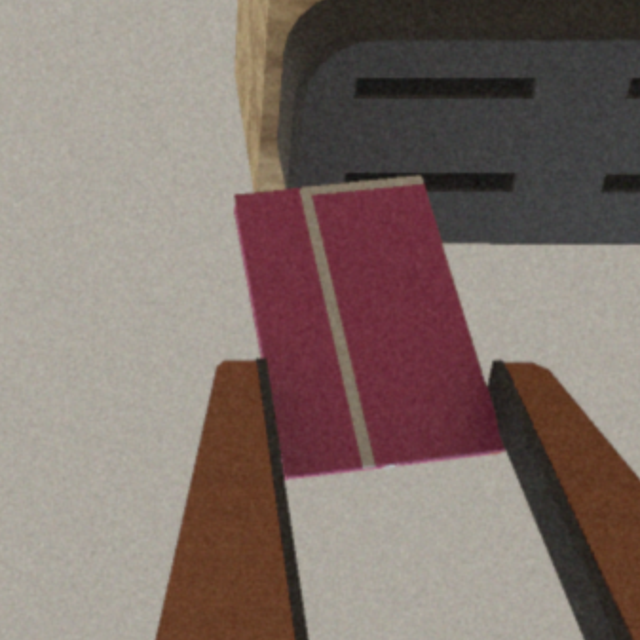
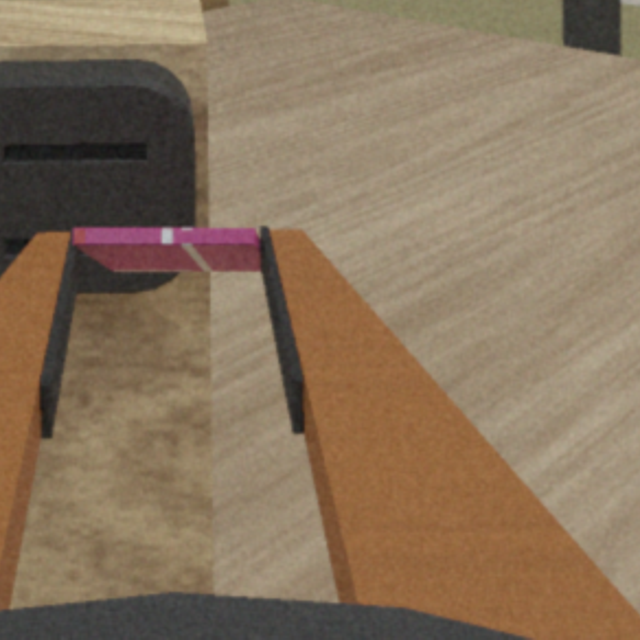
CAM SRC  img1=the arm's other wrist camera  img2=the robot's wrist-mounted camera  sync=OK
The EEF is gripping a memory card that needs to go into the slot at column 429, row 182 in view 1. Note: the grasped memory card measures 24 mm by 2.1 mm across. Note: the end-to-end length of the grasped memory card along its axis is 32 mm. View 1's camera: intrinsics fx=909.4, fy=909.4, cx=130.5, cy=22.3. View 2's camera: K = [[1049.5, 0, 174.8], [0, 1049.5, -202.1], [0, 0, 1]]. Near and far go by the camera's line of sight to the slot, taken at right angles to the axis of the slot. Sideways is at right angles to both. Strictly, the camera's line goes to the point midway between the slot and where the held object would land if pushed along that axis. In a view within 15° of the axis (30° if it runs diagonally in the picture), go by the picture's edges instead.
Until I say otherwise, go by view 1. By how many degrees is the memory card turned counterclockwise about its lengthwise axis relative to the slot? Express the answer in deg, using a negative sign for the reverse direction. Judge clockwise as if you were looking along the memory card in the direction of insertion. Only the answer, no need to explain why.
0
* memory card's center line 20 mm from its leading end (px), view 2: (174, 248)
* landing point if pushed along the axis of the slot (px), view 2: (187, 220)
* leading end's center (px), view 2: (189, 264)
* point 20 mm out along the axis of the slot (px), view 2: (64, 196)
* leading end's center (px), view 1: (326, 187)
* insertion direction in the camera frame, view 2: [-0.01, 0.00, 1.00]
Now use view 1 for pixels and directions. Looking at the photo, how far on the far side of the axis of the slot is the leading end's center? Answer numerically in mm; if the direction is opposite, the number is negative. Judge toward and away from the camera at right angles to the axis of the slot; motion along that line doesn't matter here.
-18
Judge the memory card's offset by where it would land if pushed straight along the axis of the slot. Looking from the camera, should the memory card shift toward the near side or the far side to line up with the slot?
Far side
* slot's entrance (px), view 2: (75, 153)
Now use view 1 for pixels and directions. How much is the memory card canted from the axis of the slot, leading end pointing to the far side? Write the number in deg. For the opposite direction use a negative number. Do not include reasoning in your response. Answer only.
-30
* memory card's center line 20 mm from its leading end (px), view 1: (366, 350)
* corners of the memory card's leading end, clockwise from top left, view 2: (114, 257), (266, 257), (267, 272), (114, 271)
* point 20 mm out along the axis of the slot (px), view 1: (471, 275)
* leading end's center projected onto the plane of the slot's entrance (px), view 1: (305, 113)
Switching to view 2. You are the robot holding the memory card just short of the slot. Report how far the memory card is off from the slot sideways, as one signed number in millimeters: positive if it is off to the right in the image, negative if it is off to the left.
+20 mm
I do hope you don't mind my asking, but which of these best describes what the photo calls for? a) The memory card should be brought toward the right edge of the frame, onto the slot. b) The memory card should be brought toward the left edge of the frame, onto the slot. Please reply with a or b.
b
